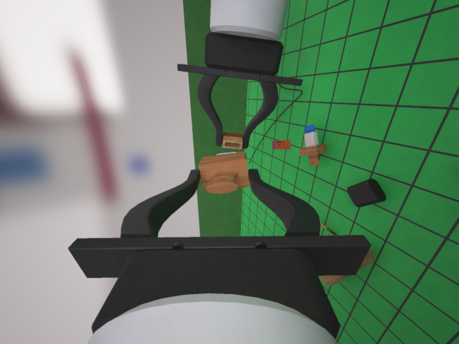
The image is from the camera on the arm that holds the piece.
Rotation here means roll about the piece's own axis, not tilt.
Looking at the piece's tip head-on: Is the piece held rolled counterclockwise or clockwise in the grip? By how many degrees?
8° clockwise
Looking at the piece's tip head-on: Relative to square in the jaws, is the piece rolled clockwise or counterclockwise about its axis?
Clockwise
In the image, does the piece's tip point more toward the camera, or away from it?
Away
